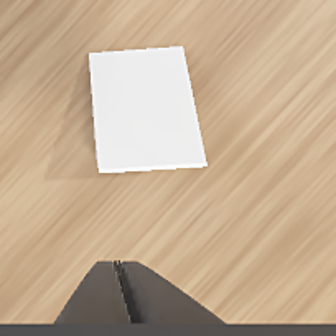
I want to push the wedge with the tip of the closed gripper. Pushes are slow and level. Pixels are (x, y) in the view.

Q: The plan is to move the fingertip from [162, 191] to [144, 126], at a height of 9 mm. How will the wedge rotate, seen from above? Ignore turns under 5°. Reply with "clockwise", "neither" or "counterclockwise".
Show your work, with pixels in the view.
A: In the view, it goes mostly up.
The center of mass is at [143, 120].
The push's line passes through the center of mass.
Pushing up, through the center of mass, slides it with almost no turn.
Answer: neither
